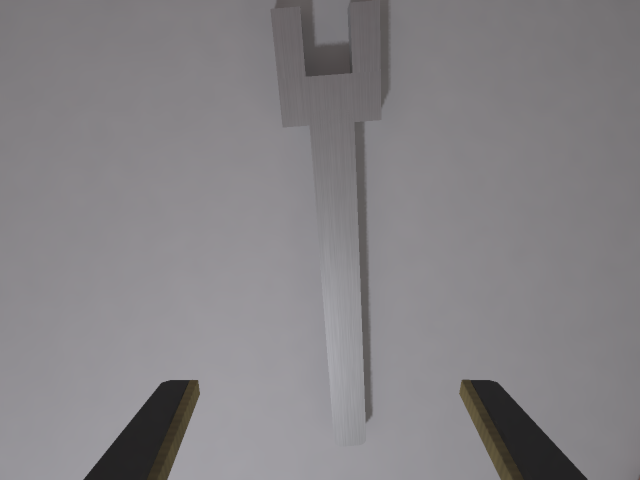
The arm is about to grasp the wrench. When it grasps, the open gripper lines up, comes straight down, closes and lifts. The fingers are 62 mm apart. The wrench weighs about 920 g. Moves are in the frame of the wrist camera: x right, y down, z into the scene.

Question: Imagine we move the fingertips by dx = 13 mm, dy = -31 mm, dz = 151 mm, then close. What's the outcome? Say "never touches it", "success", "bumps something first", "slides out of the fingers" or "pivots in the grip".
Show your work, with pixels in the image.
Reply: Open fingertips: (296, 245) and (393, 246)
Their height above the table: 5 mm
Way in: clear.
The fingers overlap it by 9 mm from their tips.
Width at the pads: 24 mm
Once gripped, the pads press on it about 5° from head-on.
Weight: about 920 g
Center of mass: (338, 249), 1 mm horizontally from the middle of where it's gripped
The pads can hold that.
Answer: success

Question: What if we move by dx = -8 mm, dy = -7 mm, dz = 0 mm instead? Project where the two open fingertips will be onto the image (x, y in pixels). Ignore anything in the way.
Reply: (164, 357) and (424, 357)

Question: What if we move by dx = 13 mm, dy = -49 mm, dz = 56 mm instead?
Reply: (280, 203) and (440, 205)
